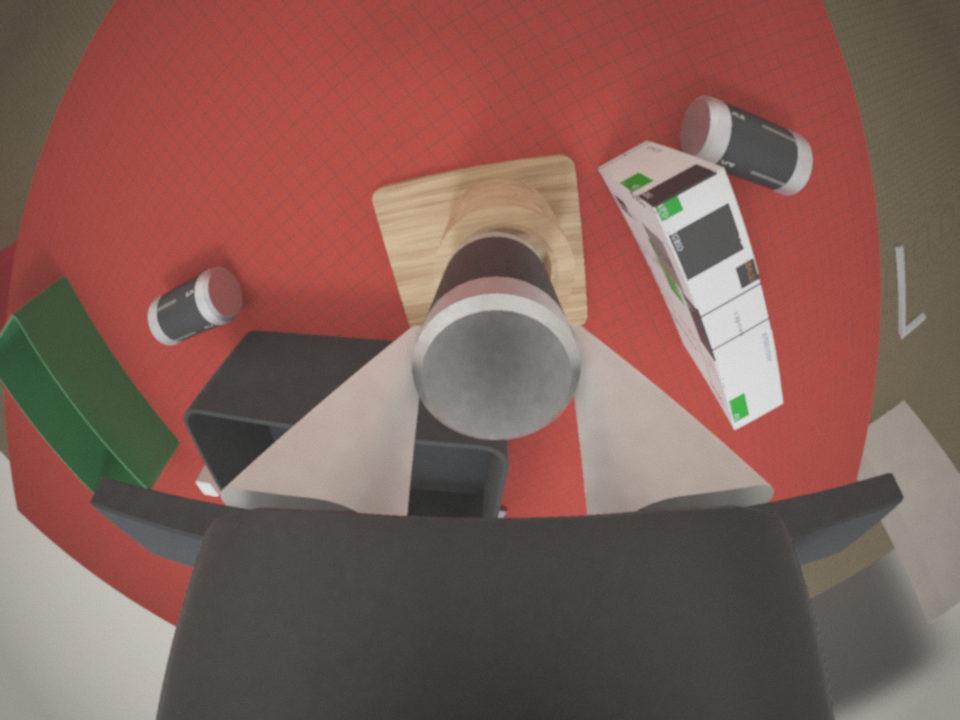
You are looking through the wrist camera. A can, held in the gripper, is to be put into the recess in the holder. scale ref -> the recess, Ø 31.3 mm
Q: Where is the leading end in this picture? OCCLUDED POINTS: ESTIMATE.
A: [495, 280]
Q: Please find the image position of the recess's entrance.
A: [504, 275]
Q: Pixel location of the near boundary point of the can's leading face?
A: [493, 237]
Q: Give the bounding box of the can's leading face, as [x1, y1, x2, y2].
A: [451, 237, 539, 320]
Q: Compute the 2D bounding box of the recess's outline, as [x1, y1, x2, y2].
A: [457, 229, 552, 316]
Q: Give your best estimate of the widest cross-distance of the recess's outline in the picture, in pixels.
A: 95
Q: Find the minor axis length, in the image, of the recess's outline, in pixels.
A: 87
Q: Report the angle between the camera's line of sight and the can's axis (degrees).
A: 18
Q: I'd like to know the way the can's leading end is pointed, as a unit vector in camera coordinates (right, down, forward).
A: [0.03, -0.48, 0.88]
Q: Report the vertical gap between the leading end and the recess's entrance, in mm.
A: 10.9
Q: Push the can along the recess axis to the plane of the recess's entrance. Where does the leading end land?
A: [495, 266]
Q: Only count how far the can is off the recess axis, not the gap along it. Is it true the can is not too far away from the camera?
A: Yes
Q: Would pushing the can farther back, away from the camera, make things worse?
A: No
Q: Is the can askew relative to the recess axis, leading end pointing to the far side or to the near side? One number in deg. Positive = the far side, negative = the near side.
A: 7
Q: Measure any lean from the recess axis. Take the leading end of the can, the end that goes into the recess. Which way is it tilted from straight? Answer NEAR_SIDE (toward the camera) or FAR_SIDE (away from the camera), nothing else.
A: FAR_SIDE
